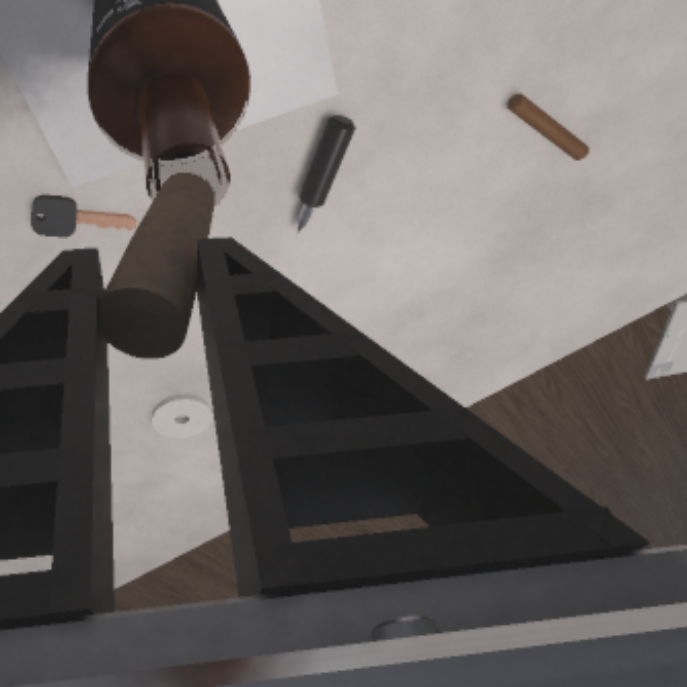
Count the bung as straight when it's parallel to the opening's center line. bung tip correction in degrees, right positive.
-16
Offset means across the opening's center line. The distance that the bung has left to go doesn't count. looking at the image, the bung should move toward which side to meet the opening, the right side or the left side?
the right side
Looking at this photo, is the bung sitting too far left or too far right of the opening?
It's sitting too far left.
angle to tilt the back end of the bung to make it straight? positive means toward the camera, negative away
-4°
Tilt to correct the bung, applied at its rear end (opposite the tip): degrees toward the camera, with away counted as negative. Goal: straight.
-4°
